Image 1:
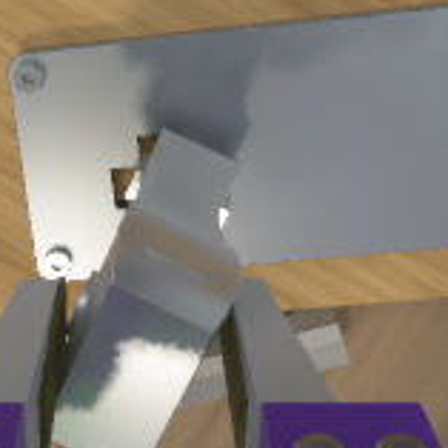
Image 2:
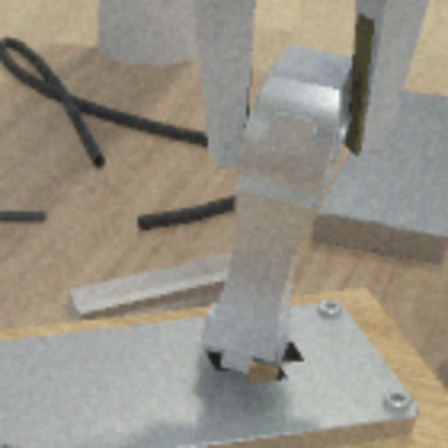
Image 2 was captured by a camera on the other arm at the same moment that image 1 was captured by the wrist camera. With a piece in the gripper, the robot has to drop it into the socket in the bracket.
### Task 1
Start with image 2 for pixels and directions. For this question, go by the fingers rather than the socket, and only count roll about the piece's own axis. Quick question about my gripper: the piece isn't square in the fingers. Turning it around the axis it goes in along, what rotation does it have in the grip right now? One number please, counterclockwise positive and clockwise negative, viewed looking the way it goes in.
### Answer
-23°

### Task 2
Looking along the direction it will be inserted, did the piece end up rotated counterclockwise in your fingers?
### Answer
No

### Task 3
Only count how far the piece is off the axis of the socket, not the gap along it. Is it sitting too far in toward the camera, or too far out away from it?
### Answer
Too far in toward the camera

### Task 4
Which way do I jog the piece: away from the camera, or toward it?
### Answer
away

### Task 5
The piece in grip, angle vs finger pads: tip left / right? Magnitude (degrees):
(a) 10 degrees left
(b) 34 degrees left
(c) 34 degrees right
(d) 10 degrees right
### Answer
a

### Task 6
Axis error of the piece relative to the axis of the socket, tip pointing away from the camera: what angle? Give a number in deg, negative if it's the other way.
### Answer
-5

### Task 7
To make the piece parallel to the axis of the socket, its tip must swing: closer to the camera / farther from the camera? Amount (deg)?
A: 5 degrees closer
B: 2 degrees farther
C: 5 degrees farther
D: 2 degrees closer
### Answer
C

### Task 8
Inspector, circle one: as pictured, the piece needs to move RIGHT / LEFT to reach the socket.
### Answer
Right

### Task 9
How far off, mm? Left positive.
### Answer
4 mm

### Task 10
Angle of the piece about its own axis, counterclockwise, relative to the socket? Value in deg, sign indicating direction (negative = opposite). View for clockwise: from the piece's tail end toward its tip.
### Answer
-30
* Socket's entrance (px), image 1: (165, 184)
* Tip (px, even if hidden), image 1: (181, 186)
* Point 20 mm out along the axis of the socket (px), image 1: (162, 220)
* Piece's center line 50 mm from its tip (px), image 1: (144, 314)
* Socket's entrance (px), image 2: (254, 355)
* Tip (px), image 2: (241, 352)
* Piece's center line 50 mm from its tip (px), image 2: (292, 150)
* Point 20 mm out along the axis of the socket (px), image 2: (265, 284)
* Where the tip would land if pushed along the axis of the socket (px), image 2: (240, 356)
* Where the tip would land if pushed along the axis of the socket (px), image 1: (181, 183)
